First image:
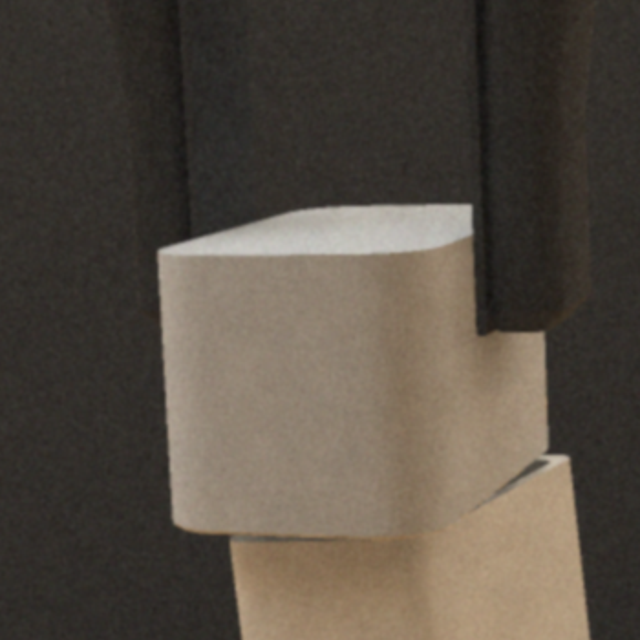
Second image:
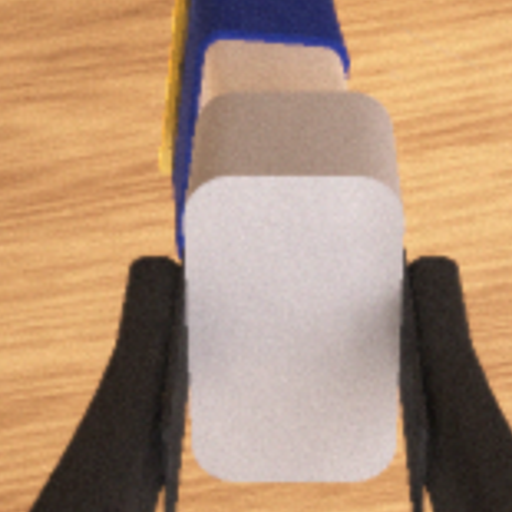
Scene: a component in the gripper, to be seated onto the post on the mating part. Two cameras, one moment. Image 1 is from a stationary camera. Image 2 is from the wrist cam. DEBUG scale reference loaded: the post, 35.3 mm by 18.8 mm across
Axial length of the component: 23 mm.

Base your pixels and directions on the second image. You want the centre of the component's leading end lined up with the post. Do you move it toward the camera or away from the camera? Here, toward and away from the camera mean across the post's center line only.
away
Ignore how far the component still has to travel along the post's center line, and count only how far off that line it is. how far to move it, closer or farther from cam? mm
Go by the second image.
farther, 2.0 mm
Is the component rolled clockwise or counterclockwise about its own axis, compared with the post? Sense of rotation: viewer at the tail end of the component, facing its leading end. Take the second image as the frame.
counterclockwise
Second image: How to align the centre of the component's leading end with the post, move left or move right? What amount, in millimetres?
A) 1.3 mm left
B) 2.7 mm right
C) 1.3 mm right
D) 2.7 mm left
D
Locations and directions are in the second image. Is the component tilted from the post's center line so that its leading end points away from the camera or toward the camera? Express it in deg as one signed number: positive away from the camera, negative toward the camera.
1
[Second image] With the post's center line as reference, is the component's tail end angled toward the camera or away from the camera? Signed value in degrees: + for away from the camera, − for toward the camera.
-1
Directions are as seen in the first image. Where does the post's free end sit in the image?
x=407, y=496
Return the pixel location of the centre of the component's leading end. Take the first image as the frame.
x=371, y=484
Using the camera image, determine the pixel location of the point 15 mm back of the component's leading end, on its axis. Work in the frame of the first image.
x=363, y=315
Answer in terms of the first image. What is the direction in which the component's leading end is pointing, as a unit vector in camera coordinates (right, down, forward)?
[0.05, 0.99, 0.14]
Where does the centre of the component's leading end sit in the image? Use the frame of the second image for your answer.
x=293, y=238
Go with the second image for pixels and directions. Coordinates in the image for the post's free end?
x=273, y=249
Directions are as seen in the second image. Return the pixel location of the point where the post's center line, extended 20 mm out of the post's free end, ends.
x=286, y=336
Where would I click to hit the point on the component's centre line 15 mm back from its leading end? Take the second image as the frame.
x=293, y=301
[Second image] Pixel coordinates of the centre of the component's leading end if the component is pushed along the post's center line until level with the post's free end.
x=292, y=232
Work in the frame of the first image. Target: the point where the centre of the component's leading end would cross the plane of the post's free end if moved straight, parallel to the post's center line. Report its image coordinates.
x=373, y=502
